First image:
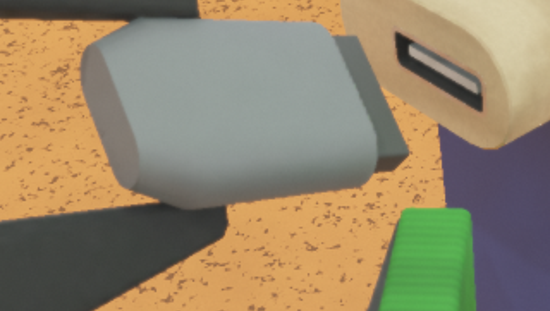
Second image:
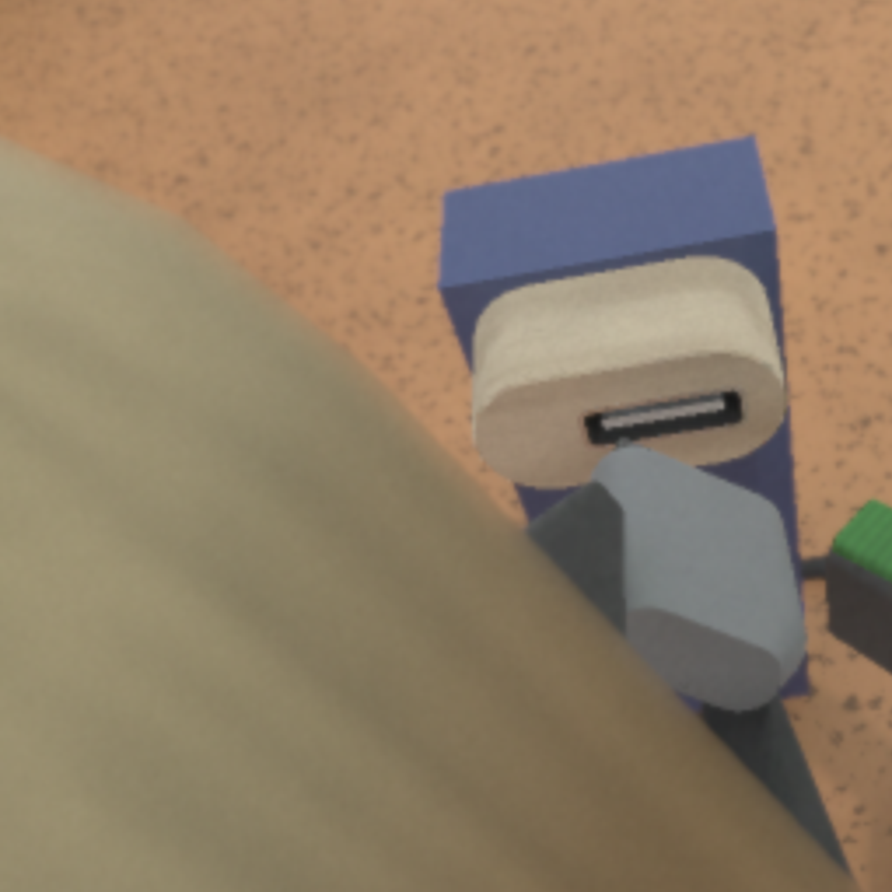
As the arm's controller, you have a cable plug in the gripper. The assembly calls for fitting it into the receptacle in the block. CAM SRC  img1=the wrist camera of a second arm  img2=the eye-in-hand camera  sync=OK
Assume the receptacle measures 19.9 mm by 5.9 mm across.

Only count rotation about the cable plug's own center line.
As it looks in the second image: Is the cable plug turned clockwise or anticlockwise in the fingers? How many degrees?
27.8° anticlockwise
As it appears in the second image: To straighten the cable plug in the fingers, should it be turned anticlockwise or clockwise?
clockwise
